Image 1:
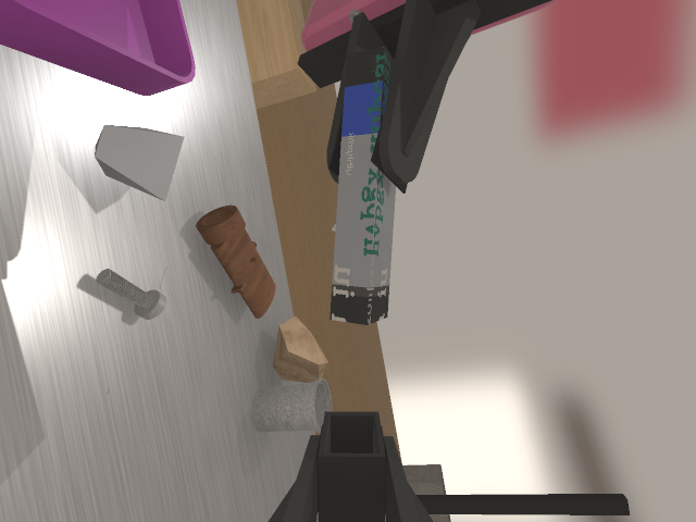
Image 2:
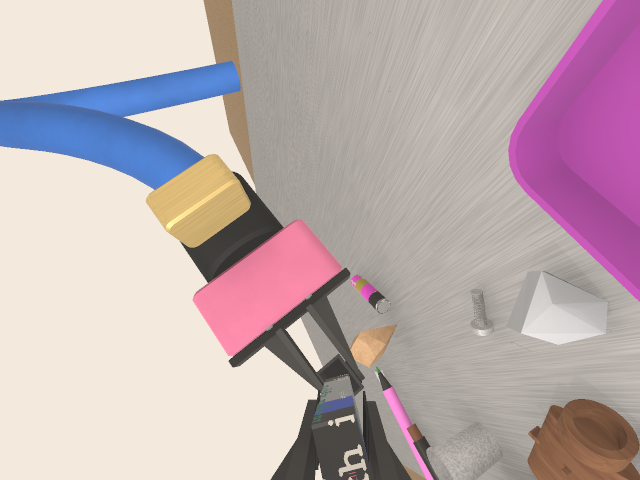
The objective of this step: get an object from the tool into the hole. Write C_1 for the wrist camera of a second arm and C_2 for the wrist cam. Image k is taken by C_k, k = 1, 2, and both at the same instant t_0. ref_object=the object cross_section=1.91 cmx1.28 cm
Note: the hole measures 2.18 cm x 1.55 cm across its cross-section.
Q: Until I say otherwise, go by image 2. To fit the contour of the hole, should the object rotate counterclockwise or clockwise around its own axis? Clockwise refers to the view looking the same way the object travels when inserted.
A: Counterclockwise
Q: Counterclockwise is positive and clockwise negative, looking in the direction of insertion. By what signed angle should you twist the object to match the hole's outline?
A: +25°
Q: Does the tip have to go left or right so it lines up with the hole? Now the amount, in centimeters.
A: Left, 0.08 cm
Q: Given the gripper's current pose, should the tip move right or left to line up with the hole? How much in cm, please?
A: Left, 0.08 cm
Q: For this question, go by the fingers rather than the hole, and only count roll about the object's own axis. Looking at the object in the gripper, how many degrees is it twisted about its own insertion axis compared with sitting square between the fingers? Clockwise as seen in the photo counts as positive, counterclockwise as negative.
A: -14°
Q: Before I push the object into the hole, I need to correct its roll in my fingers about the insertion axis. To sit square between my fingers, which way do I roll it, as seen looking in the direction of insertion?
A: Clockwise
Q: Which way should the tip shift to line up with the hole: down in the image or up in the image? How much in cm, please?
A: Up, 0.53 cm
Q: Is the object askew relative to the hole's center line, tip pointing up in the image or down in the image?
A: Up
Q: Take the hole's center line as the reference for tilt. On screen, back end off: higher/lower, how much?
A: Lower, 5°
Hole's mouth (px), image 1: (351, 431)
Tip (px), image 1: (360, 318)
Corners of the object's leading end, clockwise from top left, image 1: (329, 319), (354, 312), (387, 317), (367, 325)
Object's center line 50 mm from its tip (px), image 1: (369, 169)
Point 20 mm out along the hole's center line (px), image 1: (352, 372)
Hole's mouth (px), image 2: (339, 380)
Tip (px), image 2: (341, 395)
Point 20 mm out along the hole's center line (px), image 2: (339, 382)
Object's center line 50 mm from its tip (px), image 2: (341, 422)
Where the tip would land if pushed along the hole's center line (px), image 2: (341, 389)
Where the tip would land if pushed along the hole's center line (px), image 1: (359, 423)
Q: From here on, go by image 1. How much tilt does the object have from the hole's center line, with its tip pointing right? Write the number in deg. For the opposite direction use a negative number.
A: -3
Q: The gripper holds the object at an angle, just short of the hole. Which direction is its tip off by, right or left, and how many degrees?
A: Left, 3 degrees
